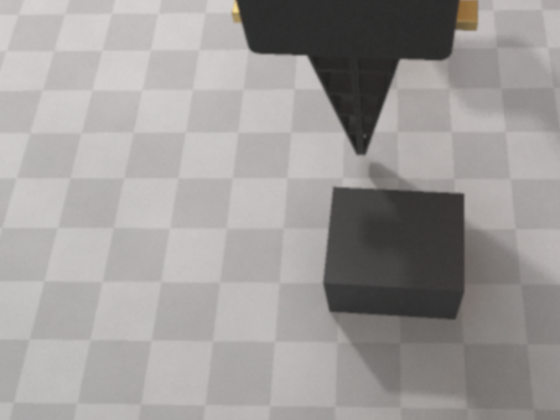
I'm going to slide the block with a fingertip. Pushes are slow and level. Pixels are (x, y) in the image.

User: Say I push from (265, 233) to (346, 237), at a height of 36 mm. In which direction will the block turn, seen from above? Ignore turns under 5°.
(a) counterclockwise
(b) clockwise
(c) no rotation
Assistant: c
